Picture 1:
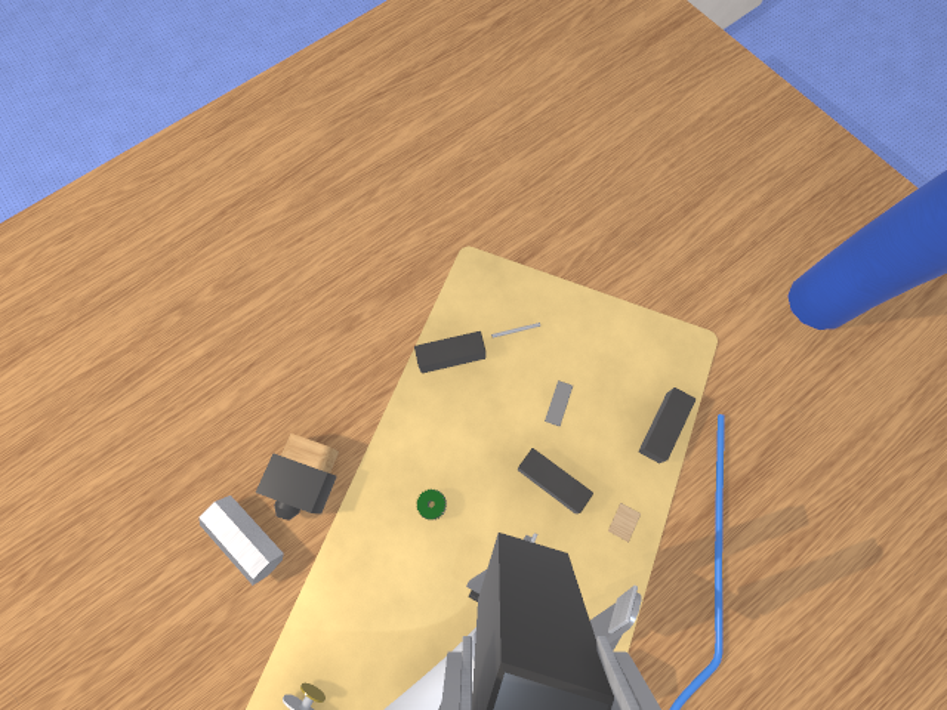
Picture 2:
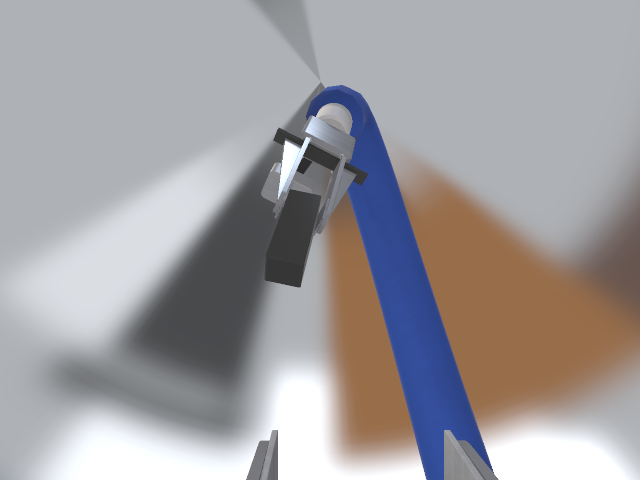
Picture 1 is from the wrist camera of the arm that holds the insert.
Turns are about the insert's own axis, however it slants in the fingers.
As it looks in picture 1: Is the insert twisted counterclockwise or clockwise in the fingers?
Clockwise
